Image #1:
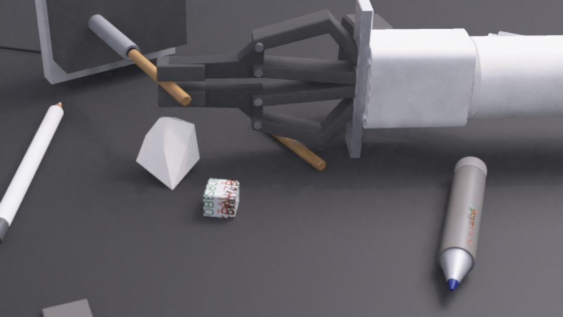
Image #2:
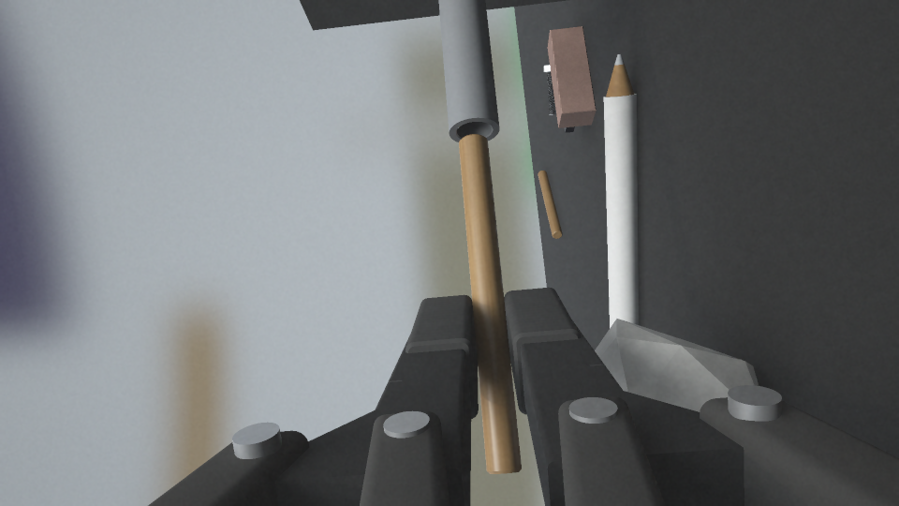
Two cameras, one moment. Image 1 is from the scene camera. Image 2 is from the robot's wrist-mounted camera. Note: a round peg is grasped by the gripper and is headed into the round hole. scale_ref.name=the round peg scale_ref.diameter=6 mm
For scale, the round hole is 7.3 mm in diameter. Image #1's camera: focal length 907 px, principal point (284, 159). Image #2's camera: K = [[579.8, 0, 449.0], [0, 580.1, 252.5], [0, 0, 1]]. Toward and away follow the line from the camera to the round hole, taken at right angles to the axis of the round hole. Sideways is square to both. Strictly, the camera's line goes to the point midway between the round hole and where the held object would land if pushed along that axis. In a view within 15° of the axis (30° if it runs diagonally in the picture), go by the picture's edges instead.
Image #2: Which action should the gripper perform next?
It's lined up and straight, so slide it straight in.
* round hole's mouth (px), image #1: (131, 53)
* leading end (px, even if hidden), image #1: (132, 54)
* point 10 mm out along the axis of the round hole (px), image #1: (139, 60)
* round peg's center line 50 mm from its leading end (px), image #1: (173, 89)
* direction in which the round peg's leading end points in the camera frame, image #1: [-0.56, -0.46, 0.69]
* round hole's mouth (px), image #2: (474, 131)
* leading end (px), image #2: (473, 140)
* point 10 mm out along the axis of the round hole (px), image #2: (478, 175)
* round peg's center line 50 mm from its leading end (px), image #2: (496, 386)
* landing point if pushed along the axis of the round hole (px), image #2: (472, 132)
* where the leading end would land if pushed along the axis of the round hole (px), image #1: (131, 52)

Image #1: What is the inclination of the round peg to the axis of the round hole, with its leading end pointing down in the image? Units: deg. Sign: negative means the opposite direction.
0

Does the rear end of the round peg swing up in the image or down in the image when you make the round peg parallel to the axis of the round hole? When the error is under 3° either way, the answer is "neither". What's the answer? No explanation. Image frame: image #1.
neither
